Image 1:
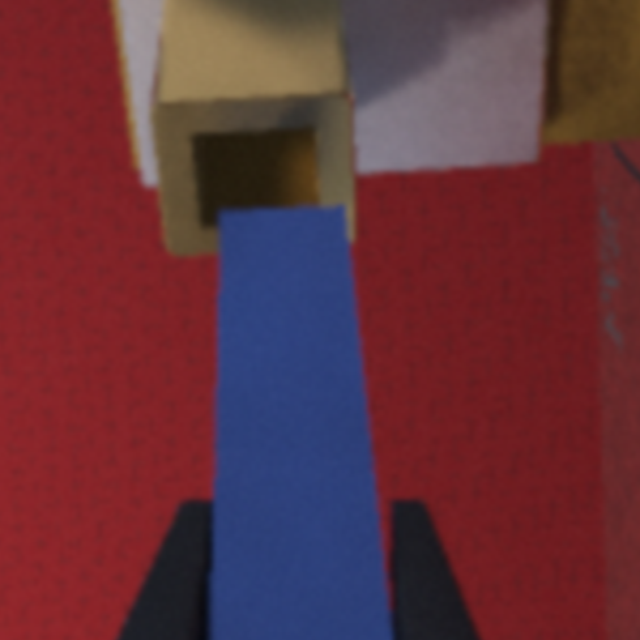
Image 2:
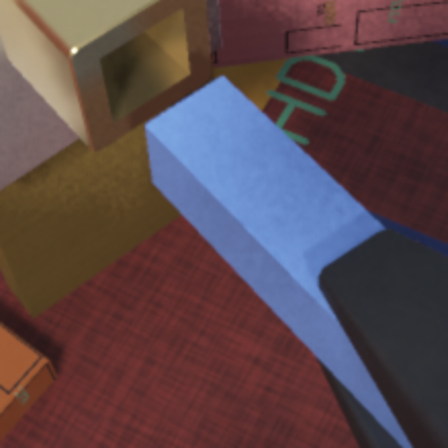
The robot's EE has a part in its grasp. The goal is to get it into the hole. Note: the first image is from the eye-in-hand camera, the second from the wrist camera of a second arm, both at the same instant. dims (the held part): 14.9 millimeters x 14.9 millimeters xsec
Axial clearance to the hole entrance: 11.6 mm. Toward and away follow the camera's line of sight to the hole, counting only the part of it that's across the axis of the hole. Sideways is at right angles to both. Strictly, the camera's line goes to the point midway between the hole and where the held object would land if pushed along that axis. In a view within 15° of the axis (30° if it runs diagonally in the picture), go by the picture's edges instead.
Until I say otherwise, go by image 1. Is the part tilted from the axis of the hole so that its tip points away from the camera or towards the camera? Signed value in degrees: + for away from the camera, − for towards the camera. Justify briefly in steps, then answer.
Tip at x=284, y=250
30 mm back along its center line: x=293, y=461
If it were straight, that would be at x=290, y=462
The difference has a component of 0.0 px away from the camera
At about 6.56 px/mm, that's 0.0 / 6.56 = 0.0 mm
Its tail end leans asin(0.0 / 30) = 0° that way
=> 0
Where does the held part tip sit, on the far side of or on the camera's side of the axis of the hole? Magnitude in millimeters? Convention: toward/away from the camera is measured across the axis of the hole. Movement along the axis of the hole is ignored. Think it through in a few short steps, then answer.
Image 1: tip at x=284, y=250, hole at x=257, y=178
Image 2: tip at x=184, y=127, hole at x=147, y=66
Let g be the gap along the axis, d the offset away from image 1's camera, and s the offset to the right in image 1
s ≈ 3.3 mm
In image 1 it looks 8.7 mm out along the axis: 0.65 g + 0.76 d - 0.01 s = 8.7
In image 2 it looks 10.8 mm out along the axis: 0.82 g - 0.25 d + 0.52 s = 10.8
Solving: g = 11.6 mm, d = 1.6 mm
=> Far side, 1.6 mm
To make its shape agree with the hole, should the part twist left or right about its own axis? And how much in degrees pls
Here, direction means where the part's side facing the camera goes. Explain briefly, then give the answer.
Across its tip, its midline runs from x=230, y=253 to x=338, y=247
Matched to the hole, that would run from x=230, y=254 to x=338, y=246
So it's rolled about 1° right
=> Left, 1°
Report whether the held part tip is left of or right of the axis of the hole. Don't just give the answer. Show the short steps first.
Tip at x=284, y=250, hole at x=257, y=178
Gap along the axis ≈ 11.6 mm
Pushed straight in, it lands at x=282, y=187
Its miss has a component of 25.1 px right
Scale that way ≈ 7.62 px/mm
Offset = 25.1 / 7.62 = 3.3 mm
=> Right
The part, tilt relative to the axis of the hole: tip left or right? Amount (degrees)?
0°
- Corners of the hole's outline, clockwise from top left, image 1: x=190, y=133, x=316, y=126, x=320, y=221, x=200, y=229
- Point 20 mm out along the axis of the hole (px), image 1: x=257, y=292
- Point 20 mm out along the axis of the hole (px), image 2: x=224, y=141
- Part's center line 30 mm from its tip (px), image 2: x=310, y=253
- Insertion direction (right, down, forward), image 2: [-0.63, -0.65, 0.42]
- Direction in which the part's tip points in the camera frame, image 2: [-0.63, -0.65, 0.42]
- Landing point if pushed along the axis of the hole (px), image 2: x=140, y=85
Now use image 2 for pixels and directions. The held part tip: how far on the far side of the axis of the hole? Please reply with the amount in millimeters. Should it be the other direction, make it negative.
2.3
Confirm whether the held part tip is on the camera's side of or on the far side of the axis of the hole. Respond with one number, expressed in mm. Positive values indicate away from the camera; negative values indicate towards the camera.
2.3
